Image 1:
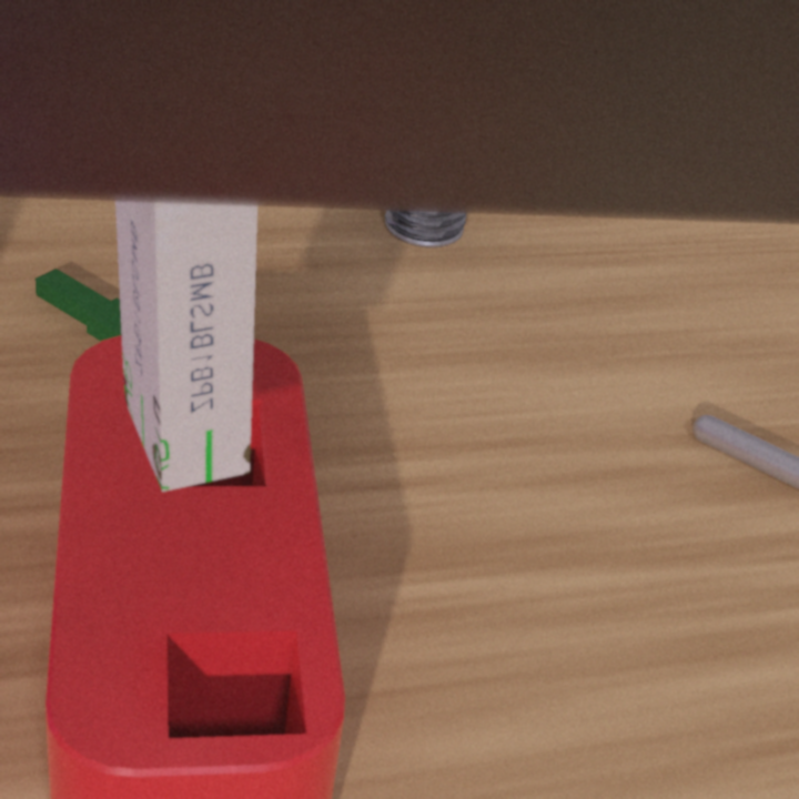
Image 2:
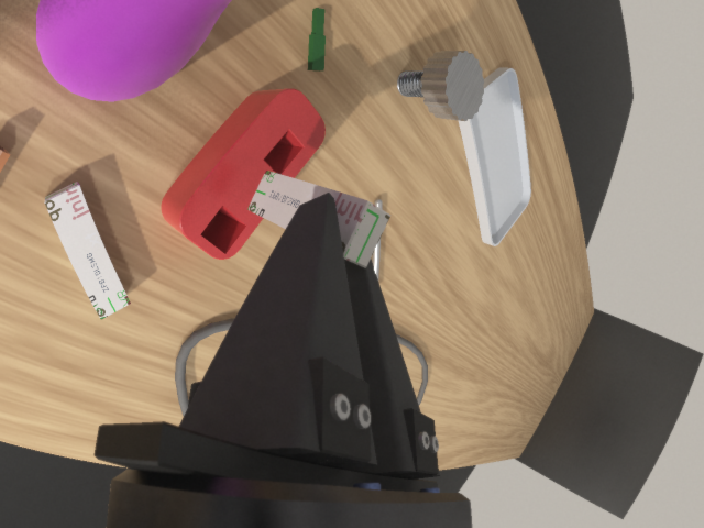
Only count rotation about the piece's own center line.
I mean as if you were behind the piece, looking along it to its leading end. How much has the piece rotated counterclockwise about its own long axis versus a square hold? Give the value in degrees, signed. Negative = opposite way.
15.4

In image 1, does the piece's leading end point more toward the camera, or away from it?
away

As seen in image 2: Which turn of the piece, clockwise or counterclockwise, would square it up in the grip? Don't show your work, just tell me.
clockwise

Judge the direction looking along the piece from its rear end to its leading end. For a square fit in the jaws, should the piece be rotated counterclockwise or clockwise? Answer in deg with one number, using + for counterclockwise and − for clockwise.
-15.4

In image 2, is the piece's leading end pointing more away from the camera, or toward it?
away

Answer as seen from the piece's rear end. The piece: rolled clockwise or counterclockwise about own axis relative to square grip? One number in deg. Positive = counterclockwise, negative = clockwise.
15.4
